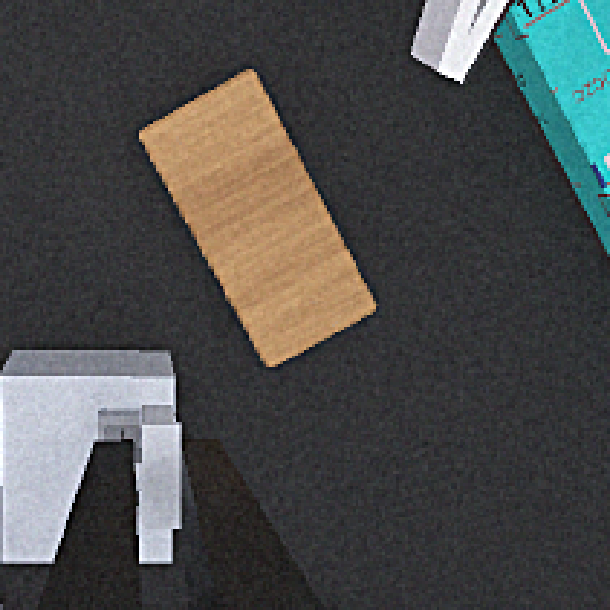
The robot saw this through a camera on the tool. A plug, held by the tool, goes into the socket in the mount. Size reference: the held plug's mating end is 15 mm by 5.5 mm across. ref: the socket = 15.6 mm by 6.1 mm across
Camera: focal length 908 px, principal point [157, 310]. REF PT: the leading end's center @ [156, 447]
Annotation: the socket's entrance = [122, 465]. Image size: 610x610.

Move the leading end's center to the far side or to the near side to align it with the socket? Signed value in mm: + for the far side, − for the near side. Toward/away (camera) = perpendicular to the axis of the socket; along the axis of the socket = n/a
5.7

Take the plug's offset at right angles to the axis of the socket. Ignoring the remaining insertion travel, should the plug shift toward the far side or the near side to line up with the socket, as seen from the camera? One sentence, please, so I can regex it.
It should shift toward the far side.

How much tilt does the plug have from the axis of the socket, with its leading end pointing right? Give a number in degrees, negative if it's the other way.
-0.3

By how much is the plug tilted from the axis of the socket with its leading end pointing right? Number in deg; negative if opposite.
-0.3
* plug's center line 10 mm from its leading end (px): [159, 464]
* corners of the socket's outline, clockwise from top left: [105, 424], [140, 424], [139, 506], [105, 506]
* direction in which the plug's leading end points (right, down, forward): [-0.04, -0.13, 0.99]
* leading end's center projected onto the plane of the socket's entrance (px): [155, 433]
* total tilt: 2.4 deg
